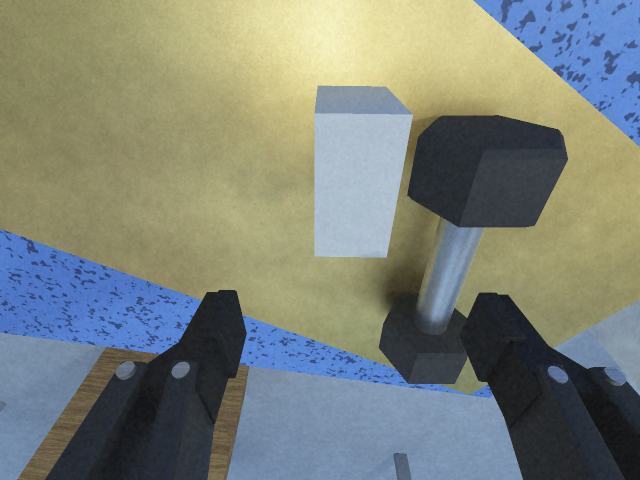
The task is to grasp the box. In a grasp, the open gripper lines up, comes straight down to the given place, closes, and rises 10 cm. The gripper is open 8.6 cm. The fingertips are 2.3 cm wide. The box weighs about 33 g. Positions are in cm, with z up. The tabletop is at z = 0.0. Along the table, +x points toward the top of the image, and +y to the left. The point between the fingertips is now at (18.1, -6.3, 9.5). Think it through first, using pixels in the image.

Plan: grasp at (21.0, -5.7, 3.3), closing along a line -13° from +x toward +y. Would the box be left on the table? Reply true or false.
Open fingertips: (317, 243) and (364, 79)
Their height above the table: 3.3 cm
Way in: clear.
The fingers overlap it by 2.4 cm from their tips.
Width at the pads: 7.0 cm
Once gripped, the pads press on it about 5° from head-on.
Weight: about 33 g
Center of mass: (351, 169), 0.8 cm horizontally from the middle of where it's gripped
The pads can hold that.
Answer: false
